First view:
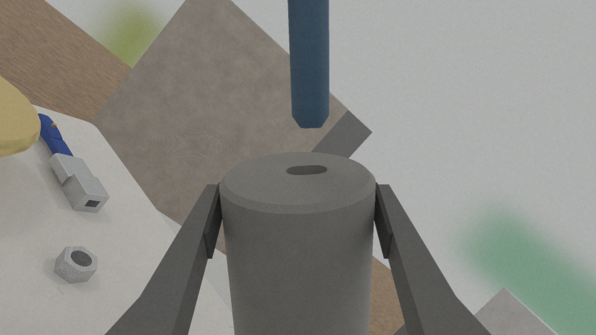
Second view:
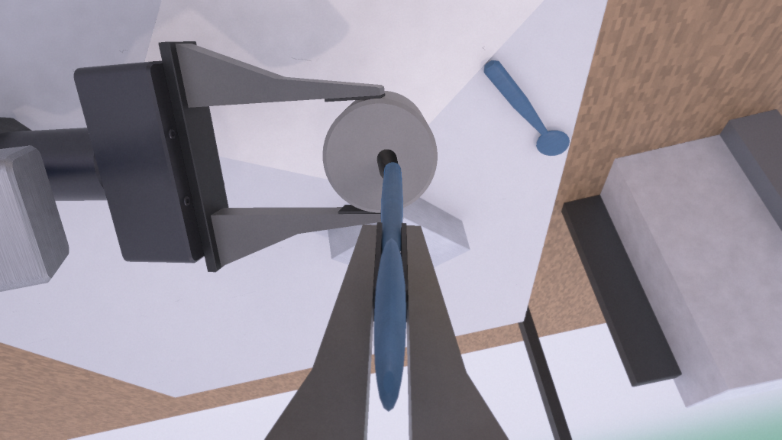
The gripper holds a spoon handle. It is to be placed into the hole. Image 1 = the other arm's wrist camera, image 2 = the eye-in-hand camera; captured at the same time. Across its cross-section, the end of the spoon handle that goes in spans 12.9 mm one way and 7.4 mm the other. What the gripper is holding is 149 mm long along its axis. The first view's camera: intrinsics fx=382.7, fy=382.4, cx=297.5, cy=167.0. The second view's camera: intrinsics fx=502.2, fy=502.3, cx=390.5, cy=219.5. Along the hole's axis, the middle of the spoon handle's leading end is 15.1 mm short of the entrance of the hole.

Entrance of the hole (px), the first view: (306, 169)
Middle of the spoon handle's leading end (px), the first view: (310, 126)
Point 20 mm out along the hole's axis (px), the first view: (305, 114)
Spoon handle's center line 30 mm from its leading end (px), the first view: (308, 34)
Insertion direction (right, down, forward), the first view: [0.03, 0.94, 0.34]
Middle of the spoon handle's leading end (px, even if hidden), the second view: (392, 175)
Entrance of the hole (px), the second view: (388, 164)
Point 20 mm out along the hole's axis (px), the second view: (387, 174)
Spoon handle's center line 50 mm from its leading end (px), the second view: (392, 205)
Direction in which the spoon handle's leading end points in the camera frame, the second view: [0.01, -0.29, 0.96]
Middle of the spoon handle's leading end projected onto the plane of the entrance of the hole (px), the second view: (392, 168)
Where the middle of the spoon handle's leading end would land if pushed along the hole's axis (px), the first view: (311, 167)

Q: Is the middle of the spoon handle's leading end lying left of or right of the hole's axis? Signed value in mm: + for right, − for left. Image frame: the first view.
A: 1.7

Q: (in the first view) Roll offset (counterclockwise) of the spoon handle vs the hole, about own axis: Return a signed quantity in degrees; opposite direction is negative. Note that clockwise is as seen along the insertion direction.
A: -12

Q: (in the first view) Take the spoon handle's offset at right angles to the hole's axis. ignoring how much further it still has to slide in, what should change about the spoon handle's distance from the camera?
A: make it closer

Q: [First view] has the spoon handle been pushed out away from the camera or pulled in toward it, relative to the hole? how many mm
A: pushed out away from the camera, 2.0 mm
